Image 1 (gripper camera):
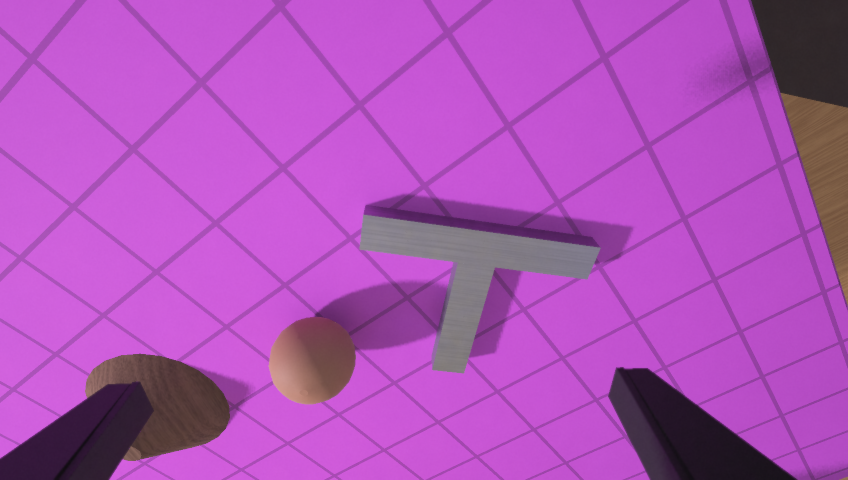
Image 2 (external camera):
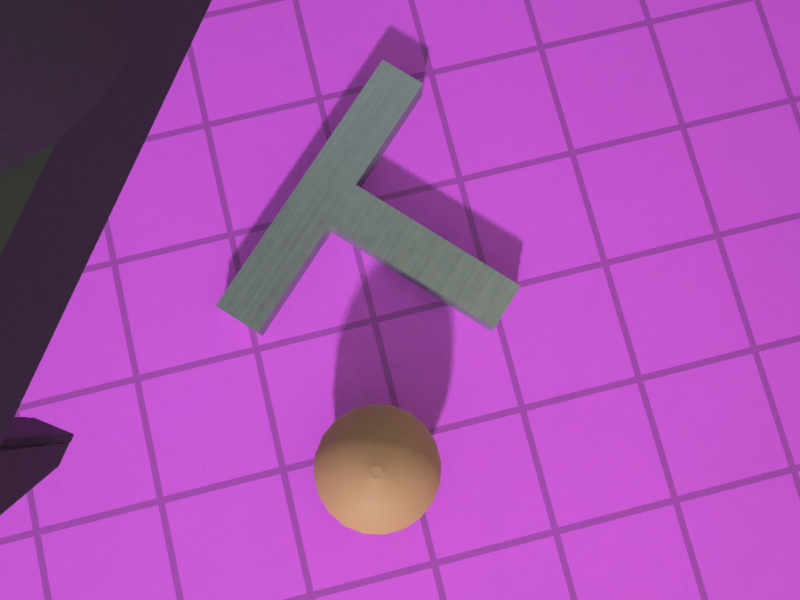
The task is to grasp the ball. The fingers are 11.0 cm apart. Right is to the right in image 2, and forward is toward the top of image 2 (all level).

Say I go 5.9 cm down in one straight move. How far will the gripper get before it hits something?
All the way
